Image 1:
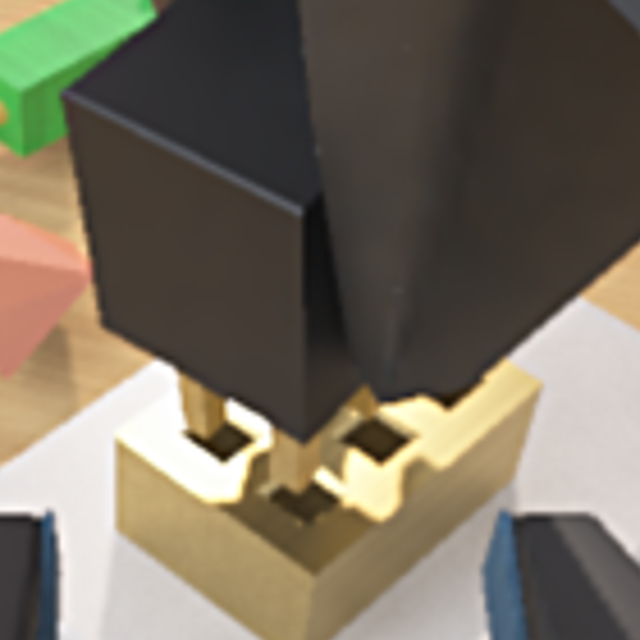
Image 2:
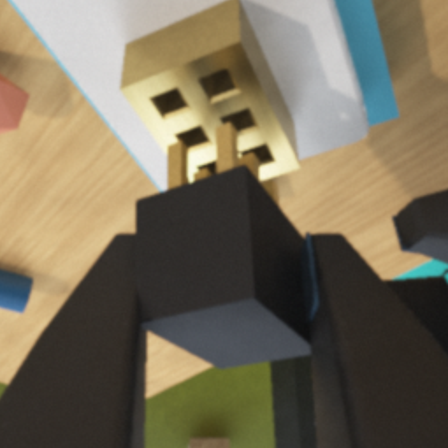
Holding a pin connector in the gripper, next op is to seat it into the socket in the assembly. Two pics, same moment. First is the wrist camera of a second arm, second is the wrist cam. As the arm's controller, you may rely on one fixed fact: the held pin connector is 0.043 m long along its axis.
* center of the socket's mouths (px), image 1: (334, 407)
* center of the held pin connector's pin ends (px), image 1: (320, 376)
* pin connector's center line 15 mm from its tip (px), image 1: (320, 271)
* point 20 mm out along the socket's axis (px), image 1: (357, 264)
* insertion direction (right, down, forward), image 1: [-0.04, 0.60, 0.80]
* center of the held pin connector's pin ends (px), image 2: (225, 166)
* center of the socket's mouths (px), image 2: (216, 131)
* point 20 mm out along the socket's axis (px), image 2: (217, 196)
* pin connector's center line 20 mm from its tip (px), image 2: (229, 241)
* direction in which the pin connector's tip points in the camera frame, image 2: [-0.02, -0.91, 0.41]
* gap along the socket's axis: 7.7 mm
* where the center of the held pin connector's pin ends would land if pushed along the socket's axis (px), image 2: (224, 143)
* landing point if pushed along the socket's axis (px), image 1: (312, 428)

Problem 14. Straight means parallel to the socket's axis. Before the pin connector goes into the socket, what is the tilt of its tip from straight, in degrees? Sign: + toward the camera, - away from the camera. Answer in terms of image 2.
+8°

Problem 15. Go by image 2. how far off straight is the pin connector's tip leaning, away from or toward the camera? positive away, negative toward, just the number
-8°

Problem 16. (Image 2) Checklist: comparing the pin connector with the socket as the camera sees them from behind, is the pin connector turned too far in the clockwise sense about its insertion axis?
No

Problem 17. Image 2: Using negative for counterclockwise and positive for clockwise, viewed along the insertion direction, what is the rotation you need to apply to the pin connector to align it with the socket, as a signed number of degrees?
+3°

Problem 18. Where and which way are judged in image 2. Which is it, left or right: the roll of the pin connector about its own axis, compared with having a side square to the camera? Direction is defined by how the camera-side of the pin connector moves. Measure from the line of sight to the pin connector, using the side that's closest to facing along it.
left

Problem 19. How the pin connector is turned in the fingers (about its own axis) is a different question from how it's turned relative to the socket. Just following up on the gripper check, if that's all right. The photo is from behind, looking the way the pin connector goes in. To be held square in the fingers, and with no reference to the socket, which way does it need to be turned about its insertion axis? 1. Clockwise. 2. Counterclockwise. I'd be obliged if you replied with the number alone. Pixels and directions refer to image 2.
1

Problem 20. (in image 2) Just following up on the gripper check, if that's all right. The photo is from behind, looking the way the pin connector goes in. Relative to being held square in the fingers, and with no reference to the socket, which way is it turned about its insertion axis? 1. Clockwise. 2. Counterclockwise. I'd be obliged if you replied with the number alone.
2

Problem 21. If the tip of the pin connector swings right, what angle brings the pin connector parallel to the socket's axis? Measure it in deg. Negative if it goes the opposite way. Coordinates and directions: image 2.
1

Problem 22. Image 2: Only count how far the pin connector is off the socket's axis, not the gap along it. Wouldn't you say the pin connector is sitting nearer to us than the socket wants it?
No

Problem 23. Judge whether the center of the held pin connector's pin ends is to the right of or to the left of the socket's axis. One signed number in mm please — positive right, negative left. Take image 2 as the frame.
2.0

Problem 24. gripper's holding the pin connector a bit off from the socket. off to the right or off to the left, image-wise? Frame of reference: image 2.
to the right

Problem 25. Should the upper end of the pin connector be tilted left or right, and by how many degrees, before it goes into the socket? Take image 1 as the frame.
Right, 6 degrees

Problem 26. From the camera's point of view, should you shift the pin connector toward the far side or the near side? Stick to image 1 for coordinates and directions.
The far side

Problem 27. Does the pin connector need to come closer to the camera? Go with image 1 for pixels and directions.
No.
